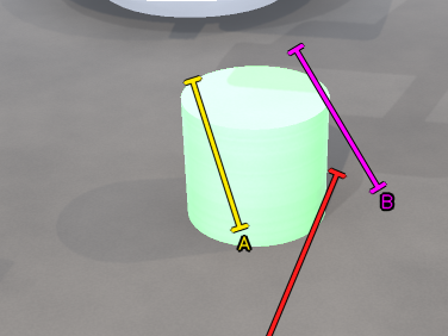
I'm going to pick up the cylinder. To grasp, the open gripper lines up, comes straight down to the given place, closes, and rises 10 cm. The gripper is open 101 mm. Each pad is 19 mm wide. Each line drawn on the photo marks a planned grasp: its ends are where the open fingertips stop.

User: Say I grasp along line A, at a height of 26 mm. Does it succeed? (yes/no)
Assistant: yes
